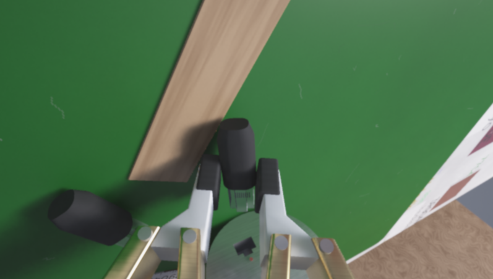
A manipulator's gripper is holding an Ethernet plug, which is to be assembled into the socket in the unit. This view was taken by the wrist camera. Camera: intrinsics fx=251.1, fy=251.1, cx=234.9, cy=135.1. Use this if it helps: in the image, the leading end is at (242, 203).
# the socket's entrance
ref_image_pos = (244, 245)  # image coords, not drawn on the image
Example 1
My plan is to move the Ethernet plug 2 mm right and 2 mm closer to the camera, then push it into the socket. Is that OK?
Not yet. Swing the Ethernet plug's back end 5° right and 11° closer to the camera, pivoting on its leading end. Roll it 27° counterclockwise, as seen from its back end. Then make that move, and push it straight in.

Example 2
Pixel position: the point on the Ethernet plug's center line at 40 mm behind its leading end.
(235, 134)

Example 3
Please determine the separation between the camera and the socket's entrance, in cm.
16.6 cm

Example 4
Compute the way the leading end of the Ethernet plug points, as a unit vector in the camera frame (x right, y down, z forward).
[0.09, 0.85, 0.53]

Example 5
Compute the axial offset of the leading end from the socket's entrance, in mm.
43 mm

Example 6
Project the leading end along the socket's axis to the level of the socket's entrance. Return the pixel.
(242, 242)
